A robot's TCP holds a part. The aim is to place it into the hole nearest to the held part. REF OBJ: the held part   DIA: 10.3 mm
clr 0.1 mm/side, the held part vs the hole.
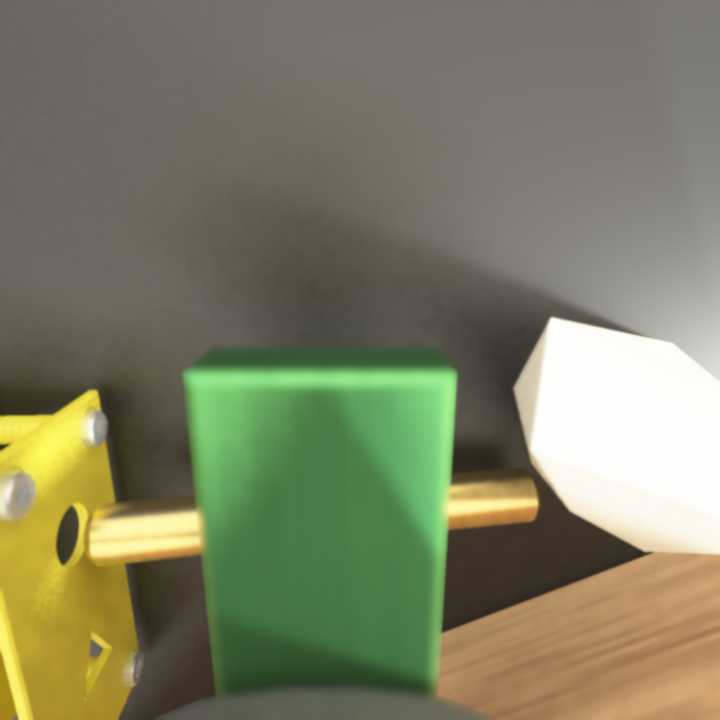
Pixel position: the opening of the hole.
[73, 534]
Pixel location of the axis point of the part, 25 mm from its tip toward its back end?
[239, 521]
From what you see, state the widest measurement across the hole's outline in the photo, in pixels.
65
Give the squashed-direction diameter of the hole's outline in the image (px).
31
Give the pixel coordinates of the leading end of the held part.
[91, 534]
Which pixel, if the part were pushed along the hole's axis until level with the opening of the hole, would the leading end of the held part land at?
[73, 535]
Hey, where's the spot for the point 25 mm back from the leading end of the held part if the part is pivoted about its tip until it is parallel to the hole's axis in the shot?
[237, 531]
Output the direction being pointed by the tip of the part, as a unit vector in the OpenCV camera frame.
[-0.99, 0.05, -0.14]
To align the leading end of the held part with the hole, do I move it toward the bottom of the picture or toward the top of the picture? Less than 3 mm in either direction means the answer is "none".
none
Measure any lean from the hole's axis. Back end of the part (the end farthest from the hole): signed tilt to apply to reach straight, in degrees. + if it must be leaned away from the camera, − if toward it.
-5°
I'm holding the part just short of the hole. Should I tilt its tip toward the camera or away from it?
Away from the camera.
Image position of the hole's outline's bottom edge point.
[68, 567]
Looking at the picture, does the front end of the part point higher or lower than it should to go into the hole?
lower
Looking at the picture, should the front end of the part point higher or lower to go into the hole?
higher
